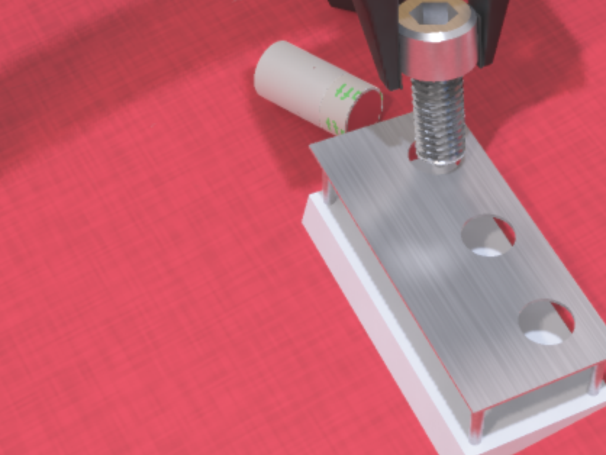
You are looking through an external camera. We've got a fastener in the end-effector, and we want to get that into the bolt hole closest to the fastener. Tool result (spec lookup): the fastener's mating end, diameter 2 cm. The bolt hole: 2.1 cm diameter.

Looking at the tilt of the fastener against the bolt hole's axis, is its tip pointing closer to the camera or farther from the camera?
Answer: closer
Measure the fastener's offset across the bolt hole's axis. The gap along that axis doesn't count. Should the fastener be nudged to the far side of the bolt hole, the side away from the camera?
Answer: Yes
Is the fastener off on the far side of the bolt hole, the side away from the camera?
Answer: No
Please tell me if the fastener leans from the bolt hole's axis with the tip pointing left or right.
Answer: right
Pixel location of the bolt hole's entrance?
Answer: [434, 154]
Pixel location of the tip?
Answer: [440, 151]
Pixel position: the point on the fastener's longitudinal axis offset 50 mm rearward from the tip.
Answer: [434, 38]
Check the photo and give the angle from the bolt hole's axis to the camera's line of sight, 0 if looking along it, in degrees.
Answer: 43°
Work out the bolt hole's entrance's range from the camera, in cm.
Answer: 56.9 cm
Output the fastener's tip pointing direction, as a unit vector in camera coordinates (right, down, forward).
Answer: [0.00, 0.71, 0.70]
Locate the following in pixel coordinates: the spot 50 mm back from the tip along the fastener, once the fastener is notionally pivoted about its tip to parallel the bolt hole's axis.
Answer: [446, 54]
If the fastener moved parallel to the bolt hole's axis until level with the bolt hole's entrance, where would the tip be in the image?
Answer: [440, 160]
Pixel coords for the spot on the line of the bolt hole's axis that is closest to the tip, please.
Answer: [435, 145]
